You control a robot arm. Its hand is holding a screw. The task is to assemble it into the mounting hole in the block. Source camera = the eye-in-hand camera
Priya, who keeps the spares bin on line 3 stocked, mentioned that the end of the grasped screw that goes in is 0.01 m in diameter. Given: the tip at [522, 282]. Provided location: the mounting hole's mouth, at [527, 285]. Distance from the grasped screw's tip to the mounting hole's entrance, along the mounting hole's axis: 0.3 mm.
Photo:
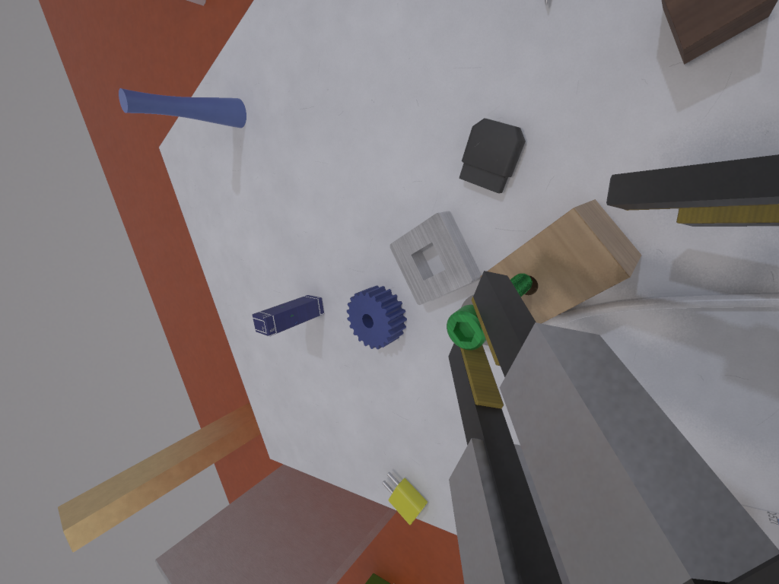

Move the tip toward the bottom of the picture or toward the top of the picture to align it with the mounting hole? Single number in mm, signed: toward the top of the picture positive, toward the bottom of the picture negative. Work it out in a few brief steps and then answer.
Tip at [522, 282], mounting hole at [527, 285]
Gap along the axis ≈ 0.3 mm
Pushed straight in, it lands at [522, 281]
Its miss has a component of 2.4 px toward the top of the picture
Scale that way ≈ 1.85 px/mm
Offset = 2.4 / 1.85 = 1.3 mm
=> -1.3
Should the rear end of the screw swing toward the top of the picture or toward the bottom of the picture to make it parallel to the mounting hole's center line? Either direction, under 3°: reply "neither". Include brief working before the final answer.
Tip at [522, 282]
50 mm back along its center line: [483, 315]
If it were straight, that would be at [479, 312]
The difference has a component of 1.1 px toward the bottom of the picture
At about 2.25 px/mm, that's 1.1 / 2.25 = 0.5 mm
Its rear end leans asin(0.5 / 50) = 1° that way, so its tip points toward the top of the picture
=> neither
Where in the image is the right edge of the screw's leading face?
[532, 283]
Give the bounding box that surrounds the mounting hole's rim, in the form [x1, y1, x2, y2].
[517, 275, 538, 295]
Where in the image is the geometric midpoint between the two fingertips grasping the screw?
[475, 317]
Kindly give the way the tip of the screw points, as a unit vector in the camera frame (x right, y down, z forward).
[0.60, -0.29, 0.74]
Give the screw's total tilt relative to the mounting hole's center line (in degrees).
2°
